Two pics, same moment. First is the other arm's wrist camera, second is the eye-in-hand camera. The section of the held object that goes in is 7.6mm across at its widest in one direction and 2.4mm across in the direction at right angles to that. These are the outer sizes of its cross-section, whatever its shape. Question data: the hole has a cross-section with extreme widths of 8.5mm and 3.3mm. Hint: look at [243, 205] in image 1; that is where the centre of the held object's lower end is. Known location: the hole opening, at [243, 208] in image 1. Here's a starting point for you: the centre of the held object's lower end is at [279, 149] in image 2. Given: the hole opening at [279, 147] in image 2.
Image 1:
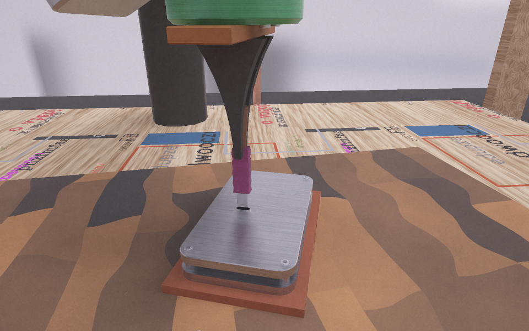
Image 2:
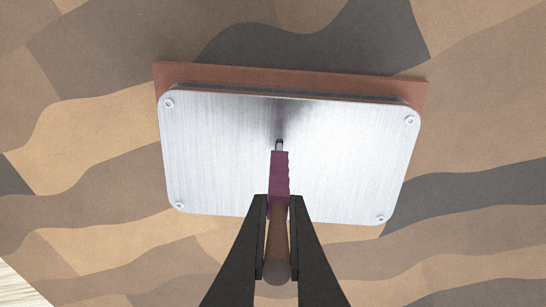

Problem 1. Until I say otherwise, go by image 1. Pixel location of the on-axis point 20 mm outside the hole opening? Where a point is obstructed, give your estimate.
[242, 179]
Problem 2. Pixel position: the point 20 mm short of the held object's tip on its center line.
[242, 176]
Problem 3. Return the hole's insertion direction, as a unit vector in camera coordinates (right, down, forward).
[0.00, 0.91, 0.41]
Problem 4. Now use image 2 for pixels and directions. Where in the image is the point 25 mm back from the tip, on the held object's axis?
[278, 183]
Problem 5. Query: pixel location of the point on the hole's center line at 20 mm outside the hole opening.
[278, 172]
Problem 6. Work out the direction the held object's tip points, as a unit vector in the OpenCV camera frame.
[0.03, -0.48, 0.88]
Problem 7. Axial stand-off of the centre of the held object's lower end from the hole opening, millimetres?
1.8 mm
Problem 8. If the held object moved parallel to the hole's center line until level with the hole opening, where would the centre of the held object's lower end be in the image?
[279, 147]
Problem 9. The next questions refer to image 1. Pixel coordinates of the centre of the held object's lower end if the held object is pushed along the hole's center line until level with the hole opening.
[243, 208]
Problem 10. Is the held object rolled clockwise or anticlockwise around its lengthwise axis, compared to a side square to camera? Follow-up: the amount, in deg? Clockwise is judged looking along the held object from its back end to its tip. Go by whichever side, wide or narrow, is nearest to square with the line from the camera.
Can't tell exactly from this view: probably between 21 degrees clockwise and 16 degrees anticlockwise. I'd look again from closer, or from another side.
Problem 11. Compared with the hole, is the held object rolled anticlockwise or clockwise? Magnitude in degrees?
0 degrees
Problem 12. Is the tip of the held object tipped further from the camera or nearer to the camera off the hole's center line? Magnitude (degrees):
0 degrees
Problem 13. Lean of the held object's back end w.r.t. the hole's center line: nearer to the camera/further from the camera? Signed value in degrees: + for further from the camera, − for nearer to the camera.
0
